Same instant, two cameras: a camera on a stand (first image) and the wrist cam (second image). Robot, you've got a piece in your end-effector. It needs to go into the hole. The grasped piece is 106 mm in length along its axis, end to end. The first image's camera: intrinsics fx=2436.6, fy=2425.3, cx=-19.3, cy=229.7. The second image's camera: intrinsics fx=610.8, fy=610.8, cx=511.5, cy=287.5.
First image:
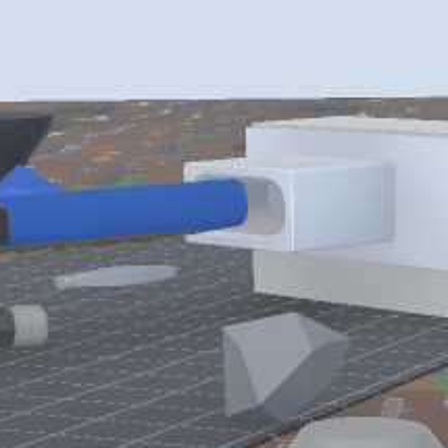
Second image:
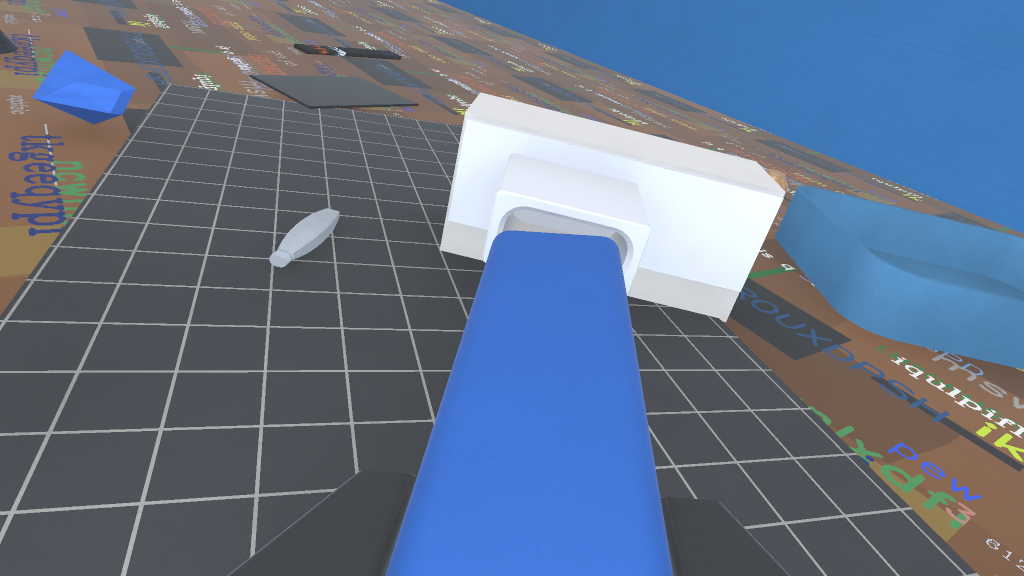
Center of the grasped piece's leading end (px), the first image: (205, 208)
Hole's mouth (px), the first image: (236, 207)
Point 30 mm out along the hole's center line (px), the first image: (148, 215)
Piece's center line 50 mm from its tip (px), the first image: (53, 220)
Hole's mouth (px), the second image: (564, 245)
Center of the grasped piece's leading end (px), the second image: (554, 255)
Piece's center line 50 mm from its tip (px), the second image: (546, 365)
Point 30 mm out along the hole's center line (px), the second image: (562, 299)
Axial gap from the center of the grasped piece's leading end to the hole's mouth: 8.3 mm
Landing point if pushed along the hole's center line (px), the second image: (555, 242)
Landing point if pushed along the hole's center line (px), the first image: (229, 205)

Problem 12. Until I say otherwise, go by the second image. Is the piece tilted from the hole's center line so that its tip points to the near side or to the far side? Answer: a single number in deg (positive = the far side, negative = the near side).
1

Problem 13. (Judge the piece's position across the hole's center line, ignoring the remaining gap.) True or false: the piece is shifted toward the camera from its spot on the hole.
True

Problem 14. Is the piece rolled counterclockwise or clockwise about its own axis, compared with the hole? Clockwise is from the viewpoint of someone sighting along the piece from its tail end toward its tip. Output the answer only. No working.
Counterclockwise

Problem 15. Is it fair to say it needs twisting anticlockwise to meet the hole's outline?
No

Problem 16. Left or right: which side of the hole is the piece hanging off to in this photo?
left

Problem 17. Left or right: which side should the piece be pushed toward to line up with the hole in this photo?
right
